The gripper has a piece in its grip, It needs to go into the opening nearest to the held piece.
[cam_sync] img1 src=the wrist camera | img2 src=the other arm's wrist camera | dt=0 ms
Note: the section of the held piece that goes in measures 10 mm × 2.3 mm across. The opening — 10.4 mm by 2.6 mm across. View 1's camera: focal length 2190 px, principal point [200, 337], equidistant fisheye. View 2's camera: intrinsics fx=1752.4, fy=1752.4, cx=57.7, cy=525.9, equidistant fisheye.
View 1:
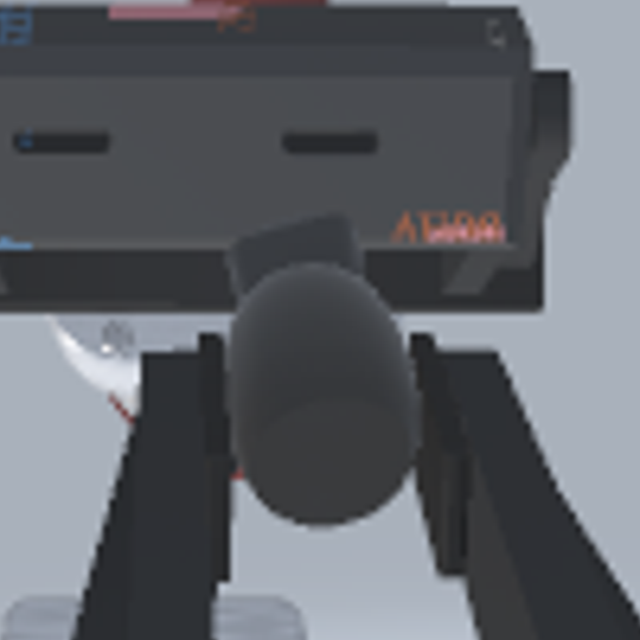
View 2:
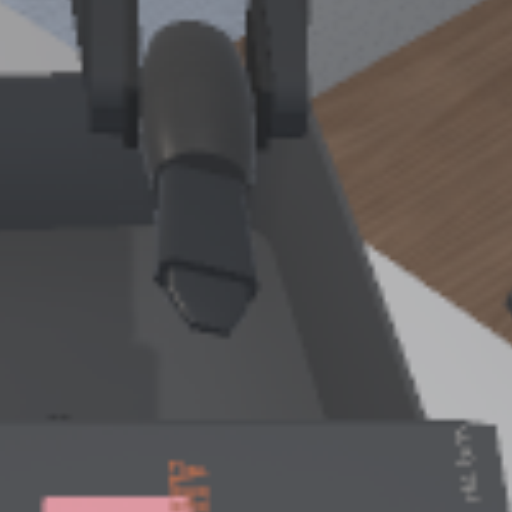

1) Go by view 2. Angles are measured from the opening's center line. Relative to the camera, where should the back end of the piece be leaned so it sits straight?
Toward the camera

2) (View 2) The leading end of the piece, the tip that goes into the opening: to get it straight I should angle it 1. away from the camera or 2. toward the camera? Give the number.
1

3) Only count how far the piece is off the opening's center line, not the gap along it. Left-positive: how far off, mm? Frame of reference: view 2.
5 mm
